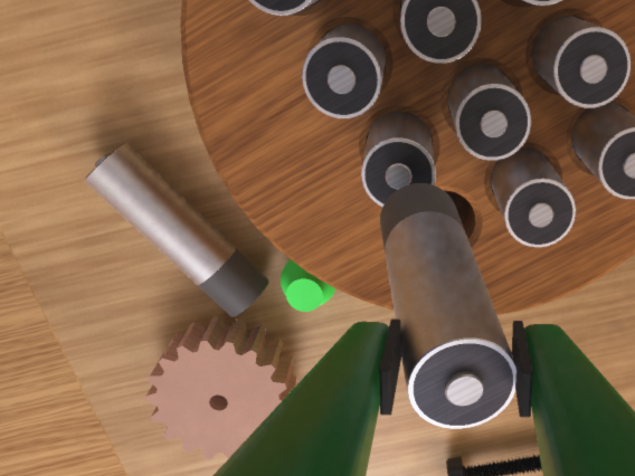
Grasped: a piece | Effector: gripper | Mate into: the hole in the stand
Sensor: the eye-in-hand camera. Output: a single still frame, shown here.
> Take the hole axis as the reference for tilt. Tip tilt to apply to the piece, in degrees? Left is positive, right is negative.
-4.8°
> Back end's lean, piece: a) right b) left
a
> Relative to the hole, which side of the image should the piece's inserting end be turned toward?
Right
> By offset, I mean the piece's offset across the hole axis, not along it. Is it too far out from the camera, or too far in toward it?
Too far in toward the camera, 16 mm.
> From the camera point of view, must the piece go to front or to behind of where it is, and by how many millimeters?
To behind, 16 mm
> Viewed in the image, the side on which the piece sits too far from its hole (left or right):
Left
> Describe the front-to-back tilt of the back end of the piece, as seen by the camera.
Leaning away from the camera
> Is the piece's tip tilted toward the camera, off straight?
Yes.
